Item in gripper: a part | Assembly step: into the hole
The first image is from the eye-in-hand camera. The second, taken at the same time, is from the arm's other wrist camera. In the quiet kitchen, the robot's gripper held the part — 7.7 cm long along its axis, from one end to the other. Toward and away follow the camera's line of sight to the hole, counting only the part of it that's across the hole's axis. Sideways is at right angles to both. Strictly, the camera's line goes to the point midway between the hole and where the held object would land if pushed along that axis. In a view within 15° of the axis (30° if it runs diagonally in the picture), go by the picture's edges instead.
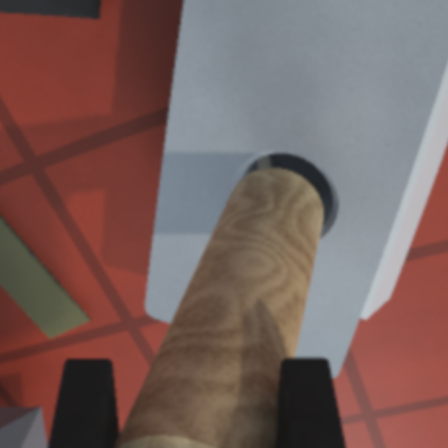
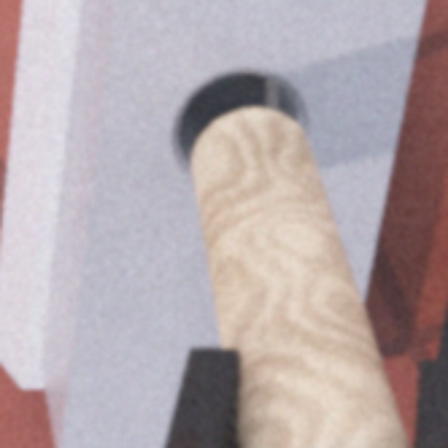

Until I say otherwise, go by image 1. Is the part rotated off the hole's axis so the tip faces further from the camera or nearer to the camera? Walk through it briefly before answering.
If it were straight, the part would be seen about 32° from end-on
It's seen about 27° from end-on
Its tail end leans 32 - 27 = 5° nearer to the camera, so its tip points further from the camera
=> further

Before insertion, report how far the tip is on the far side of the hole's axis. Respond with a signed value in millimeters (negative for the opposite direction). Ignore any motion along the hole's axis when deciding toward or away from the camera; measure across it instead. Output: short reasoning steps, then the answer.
Image 1: tip at (276, 208), hole at (284, 199)
Image 2: tip at (250, 156), hole at (241, 132)
Let g be the gap along the axis, d the offset away from image 1's camera, and s the offset to the right in image 1
s ≈ -0.5 mm
In image 1 it looks 2.3 mm out along the axis: 0.52 g + 0.86 d = 2.3
In image 2 it looks 3.9 mm out along the axis: 0.48 g - 0.6 d - 0.64 s = 3.9
Solving: g = 6.2 mm, d = -1.0 mm
=> -1.0

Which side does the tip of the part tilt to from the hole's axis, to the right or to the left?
left
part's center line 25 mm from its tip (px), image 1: (255, 272)
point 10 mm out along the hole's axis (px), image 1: (271, 223)
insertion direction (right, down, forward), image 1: [0.35, -0.64, 0.69]
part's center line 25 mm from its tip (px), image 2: (273, 245)
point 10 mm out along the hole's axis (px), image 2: (256, 160)
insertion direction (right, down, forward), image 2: [-0.31, -0.40, 0.87]
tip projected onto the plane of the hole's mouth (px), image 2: (241, 139)
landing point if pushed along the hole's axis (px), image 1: (284, 194)

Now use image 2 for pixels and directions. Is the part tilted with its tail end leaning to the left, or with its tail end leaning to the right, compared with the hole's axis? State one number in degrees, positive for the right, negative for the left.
-7

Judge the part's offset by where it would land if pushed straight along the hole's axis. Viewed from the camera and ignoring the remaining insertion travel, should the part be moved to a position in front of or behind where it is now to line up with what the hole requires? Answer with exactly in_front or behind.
in_front

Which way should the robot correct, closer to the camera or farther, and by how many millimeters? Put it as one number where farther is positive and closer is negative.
-1.1 mm
